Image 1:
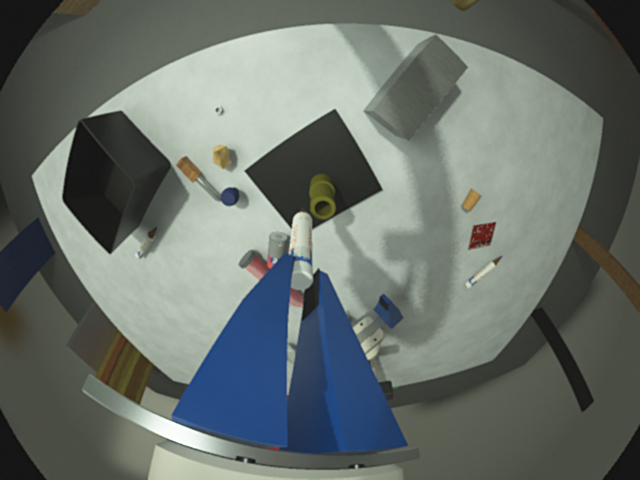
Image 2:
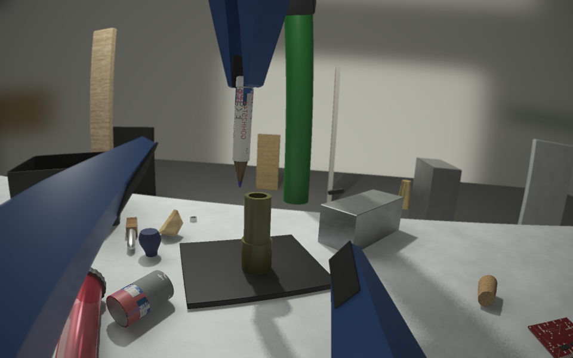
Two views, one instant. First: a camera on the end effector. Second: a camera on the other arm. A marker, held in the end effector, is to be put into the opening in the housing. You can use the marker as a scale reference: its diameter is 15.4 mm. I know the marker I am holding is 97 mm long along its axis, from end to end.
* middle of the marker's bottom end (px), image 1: [303, 207]
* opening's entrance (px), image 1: [323, 208]
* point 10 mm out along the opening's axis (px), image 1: [323, 213]
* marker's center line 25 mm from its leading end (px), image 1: [302, 220]
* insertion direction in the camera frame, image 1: [-0.03, -0.57, 0.82]
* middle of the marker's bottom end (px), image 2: [239, 187]
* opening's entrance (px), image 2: [257, 195]
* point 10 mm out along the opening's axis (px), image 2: [258, 184]
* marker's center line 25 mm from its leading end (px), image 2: [240, 159]
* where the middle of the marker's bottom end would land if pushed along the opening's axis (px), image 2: [239, 192]
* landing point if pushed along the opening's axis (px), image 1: [303, 205]

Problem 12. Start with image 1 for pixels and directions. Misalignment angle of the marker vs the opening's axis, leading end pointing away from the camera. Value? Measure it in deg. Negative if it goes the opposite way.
-0.9

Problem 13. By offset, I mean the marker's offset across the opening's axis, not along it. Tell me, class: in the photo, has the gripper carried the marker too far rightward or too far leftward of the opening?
It has carried it too far leftward.

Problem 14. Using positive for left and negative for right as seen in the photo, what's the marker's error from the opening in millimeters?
+18.3 mm

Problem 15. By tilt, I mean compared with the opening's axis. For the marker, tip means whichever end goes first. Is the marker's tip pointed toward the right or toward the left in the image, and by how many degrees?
Toward the left, 1.7°

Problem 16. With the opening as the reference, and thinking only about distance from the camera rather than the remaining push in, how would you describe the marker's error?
Closer to the camera than the target

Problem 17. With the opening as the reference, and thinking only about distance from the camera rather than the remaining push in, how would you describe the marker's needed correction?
Further from the camera
